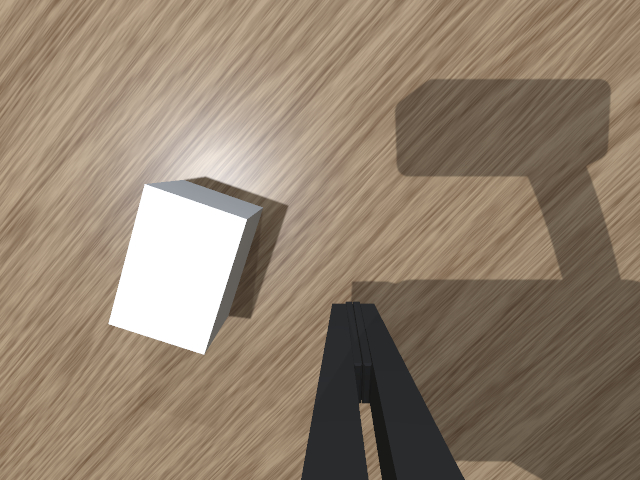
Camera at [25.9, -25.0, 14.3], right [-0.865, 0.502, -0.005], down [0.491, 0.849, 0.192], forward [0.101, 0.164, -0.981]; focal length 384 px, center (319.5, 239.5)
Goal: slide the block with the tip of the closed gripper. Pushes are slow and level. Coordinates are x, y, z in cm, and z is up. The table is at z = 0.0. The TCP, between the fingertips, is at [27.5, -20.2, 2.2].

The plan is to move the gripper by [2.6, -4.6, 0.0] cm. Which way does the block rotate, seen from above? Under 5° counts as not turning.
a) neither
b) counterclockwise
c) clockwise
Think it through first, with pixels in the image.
The push goes from [352, 317] to [212, 238].
In the image, it goes mostly left.
The center of mass is at [192, 260]. Projected to the push's height, it's at [186, 265].
The push's line passes above the center of mass.
Pushing left, above the center of mass, turns it counterclockwise.
Answer: b
